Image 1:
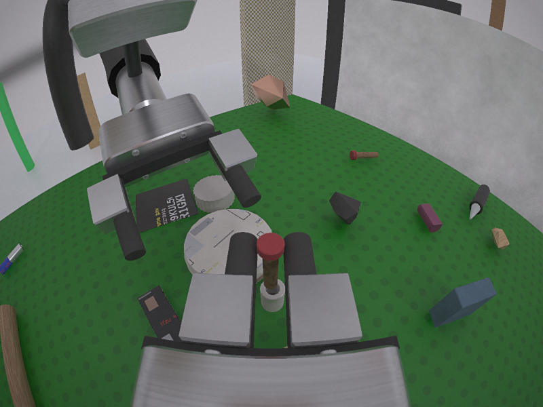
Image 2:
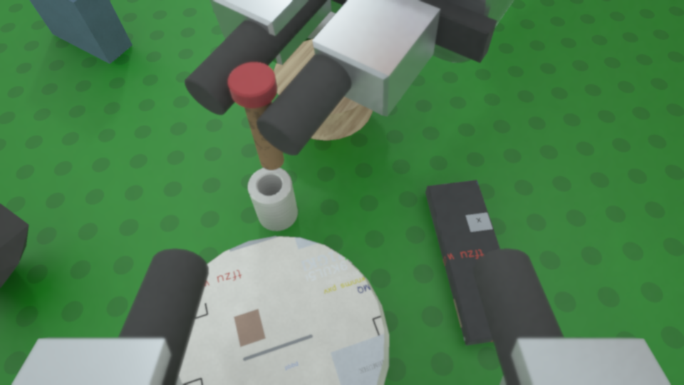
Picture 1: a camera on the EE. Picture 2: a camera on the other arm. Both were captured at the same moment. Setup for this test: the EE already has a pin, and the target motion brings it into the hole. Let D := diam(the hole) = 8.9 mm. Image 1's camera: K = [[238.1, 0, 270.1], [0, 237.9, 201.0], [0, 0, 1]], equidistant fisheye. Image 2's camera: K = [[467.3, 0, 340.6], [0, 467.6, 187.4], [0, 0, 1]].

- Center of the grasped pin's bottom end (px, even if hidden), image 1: (270, 283)
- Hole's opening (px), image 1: (272, 288)
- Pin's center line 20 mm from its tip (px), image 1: (270, 265)
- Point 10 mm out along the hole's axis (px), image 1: (272, 280)
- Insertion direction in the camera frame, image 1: [0.00, 0.74, 0.68]
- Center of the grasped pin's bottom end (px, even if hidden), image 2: (272, 162)
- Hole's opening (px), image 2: (269, 184)
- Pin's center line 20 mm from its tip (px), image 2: (263, 123)
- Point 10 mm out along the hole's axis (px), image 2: (265, 168)
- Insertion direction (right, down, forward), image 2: [0.02, 0.52, 0.86]
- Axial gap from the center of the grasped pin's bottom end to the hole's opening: 11.2 mm
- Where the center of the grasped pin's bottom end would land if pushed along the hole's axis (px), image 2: (277, 180)
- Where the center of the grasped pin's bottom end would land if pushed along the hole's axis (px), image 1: (270, 292)
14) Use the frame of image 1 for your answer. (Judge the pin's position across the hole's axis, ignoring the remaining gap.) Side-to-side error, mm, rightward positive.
-1.2 mm
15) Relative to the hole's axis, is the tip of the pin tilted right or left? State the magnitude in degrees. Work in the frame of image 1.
0°
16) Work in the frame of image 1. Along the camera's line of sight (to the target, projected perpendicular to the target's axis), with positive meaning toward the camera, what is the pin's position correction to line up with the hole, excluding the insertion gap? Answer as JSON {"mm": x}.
{"mm": -2.7}
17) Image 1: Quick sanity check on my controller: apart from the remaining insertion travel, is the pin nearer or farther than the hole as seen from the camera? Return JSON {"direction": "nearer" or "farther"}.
{"direction": "nearer"}
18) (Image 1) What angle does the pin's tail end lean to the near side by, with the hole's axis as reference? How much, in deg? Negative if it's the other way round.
0
